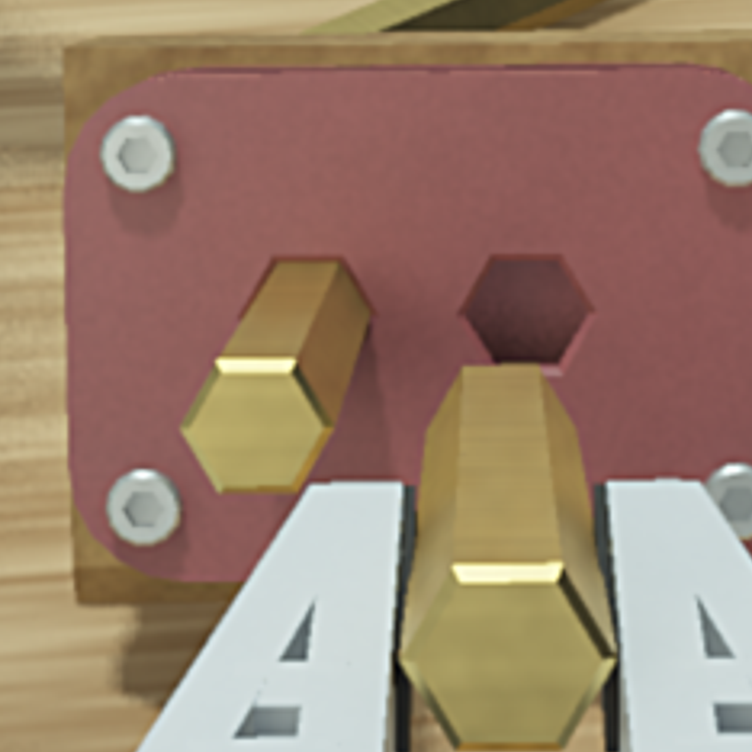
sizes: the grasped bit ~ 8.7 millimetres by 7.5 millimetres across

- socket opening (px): [526, 314]
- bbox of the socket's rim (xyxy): [467, 260, 585, 369]
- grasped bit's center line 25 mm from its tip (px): [503, 507]
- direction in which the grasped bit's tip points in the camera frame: [0.00, -0.05, 1.00]
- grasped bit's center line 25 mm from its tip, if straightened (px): [501, 510]
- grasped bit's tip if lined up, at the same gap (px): [532, 403]
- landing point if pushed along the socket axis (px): [501, 335]
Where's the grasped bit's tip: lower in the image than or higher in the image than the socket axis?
lower
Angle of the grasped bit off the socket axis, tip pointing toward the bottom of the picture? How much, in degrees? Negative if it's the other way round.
0
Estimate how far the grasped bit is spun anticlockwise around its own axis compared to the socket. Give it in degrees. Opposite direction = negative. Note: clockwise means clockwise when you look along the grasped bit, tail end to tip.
0
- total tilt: 0°
